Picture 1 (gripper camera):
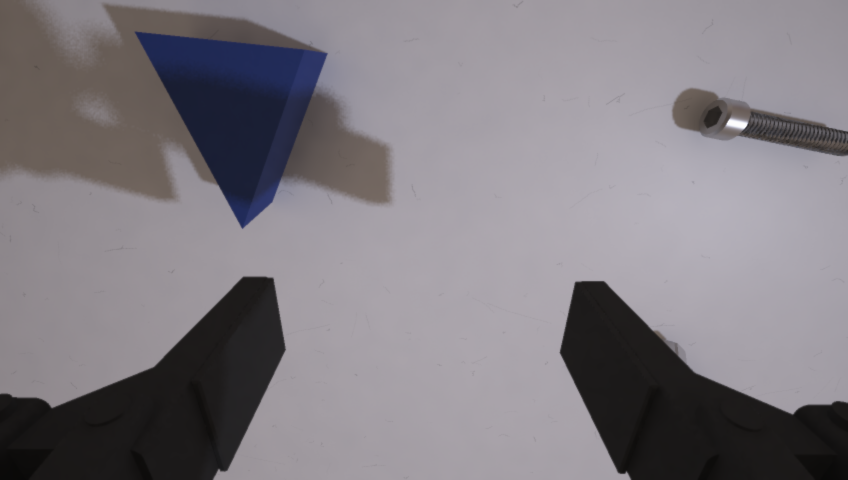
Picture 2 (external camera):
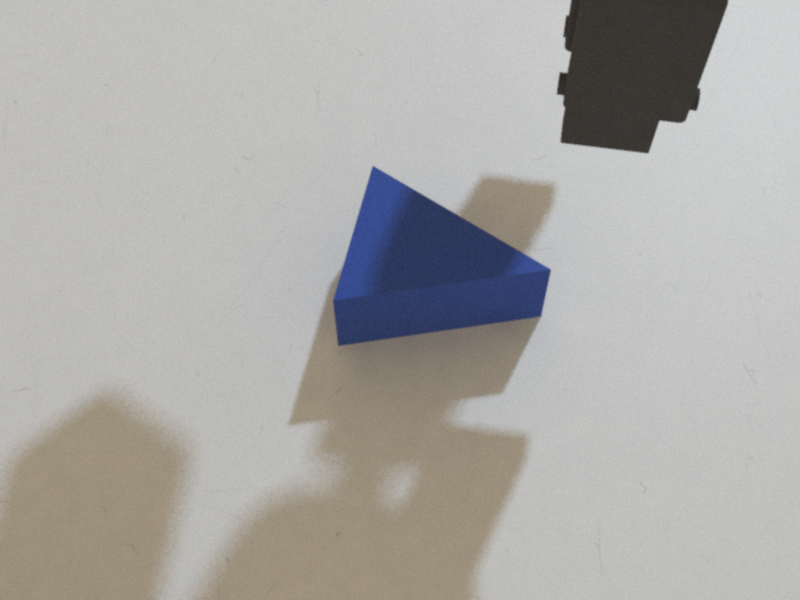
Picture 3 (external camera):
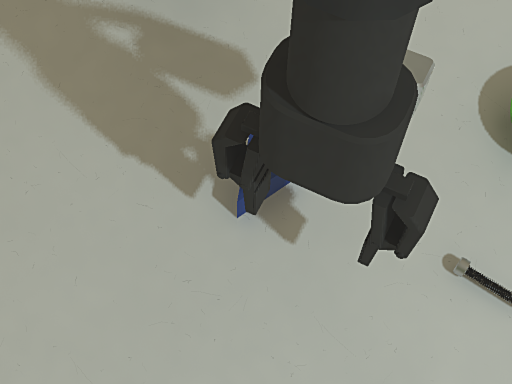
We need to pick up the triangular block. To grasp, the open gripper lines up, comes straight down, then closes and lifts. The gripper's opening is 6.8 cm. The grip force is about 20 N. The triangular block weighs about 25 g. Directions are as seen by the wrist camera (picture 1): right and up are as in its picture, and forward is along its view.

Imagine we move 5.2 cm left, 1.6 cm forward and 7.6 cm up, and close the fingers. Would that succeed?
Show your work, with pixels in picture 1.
Open fingertips: (118, 33) and (361, 39)
Their height above the table: 1.2 cm
Way in: clear.
The fingers overlap it by 1.4 cm from their tips.
Width at the pads: 4.1 cm
Once gripped, the pads press on it head-on.
Weight: about 25 g
Center of mass: (248, 107), 1.5 cm horizontally from the middle of where it's gripped
The pads can hold that.
Answer: Yes.
